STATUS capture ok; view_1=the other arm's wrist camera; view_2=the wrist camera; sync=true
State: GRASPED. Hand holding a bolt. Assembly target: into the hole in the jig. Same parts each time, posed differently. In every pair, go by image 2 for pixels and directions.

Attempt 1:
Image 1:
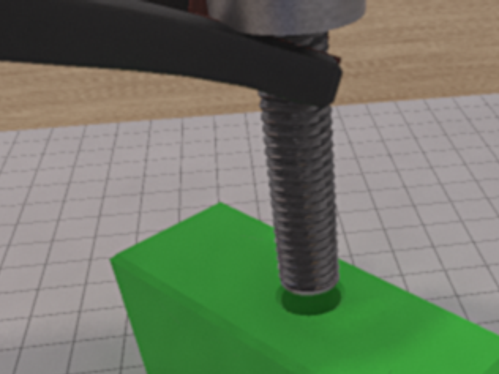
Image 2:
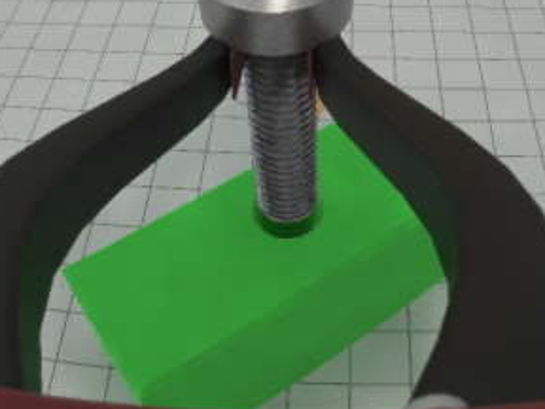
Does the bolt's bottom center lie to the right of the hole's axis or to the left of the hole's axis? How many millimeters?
0 mm
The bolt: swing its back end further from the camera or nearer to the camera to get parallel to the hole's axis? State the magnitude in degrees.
0°
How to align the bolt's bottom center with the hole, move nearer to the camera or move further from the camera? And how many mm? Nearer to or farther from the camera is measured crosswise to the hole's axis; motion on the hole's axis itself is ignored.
0 mm
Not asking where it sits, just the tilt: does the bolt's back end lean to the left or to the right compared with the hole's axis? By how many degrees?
0°
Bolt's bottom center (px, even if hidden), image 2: [287, 199]
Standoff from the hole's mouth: 5 mm

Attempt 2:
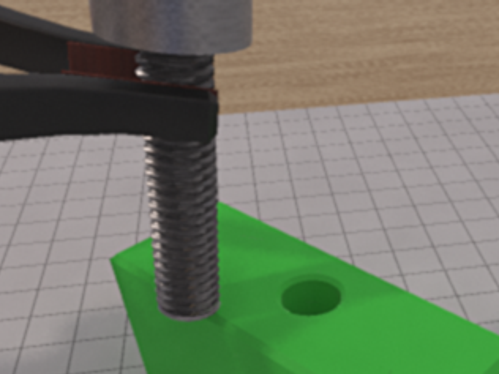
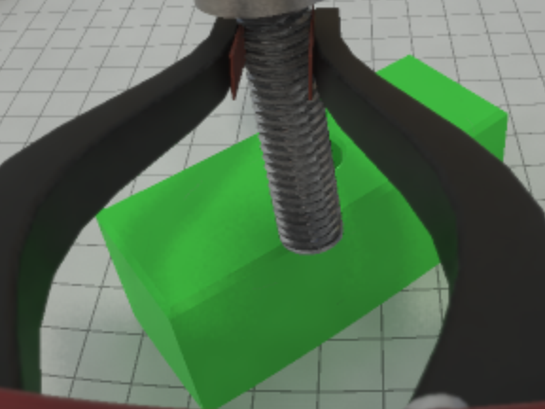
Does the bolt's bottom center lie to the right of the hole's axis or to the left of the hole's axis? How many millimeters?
2 mm left
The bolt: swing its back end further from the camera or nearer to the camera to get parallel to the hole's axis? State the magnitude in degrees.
9° nearer
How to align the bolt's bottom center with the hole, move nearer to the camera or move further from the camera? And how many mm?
32 mm further
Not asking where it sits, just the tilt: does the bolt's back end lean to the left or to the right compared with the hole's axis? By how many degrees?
3° left
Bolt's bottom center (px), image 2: [311, 235]
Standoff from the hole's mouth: 2 mm

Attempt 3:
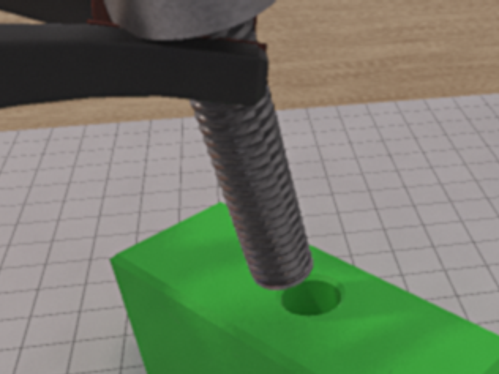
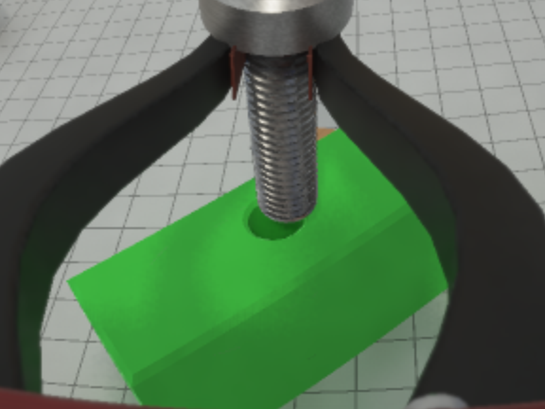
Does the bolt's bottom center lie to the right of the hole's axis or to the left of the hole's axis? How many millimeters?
4 mm right
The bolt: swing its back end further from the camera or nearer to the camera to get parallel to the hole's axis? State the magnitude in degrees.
10° further
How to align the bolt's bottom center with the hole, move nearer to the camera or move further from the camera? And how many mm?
8 mm further
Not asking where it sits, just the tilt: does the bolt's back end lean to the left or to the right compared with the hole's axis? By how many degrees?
5° right
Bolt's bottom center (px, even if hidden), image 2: [287, 199]
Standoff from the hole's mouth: 13 mm

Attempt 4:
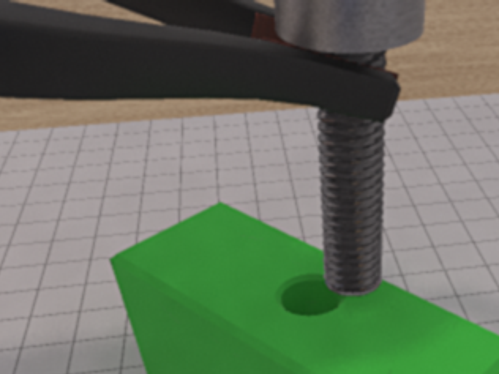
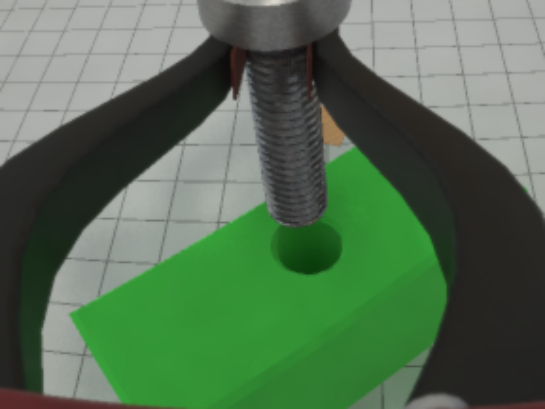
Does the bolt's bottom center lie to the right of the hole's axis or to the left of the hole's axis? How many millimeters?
2 mm left
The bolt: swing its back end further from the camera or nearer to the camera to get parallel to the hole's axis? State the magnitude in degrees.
0°
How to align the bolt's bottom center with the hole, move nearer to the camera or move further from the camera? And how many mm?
12 mm nearer
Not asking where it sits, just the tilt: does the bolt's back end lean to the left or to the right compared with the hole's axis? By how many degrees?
1° right
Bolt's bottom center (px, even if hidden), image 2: [297, 205]
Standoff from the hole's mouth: 0 mm

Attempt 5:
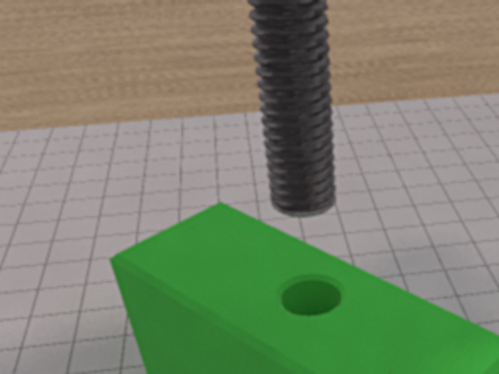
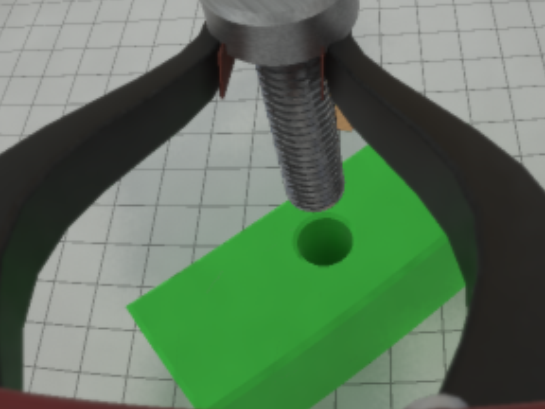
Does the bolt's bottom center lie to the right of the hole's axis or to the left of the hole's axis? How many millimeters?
0 mm
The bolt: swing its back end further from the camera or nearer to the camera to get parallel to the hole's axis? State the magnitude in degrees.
0°
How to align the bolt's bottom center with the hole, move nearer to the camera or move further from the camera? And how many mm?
0 mm
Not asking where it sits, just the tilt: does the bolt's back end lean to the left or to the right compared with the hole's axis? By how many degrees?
0°
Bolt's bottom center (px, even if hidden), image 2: [315, 188]
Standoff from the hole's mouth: 27 mm
